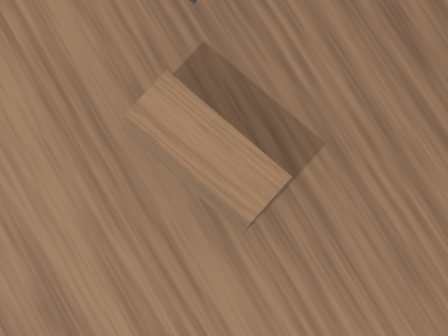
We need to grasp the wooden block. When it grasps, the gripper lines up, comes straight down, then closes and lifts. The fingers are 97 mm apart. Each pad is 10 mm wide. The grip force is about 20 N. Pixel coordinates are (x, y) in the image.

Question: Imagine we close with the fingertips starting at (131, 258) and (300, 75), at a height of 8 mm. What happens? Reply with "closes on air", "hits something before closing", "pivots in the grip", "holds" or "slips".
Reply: holds
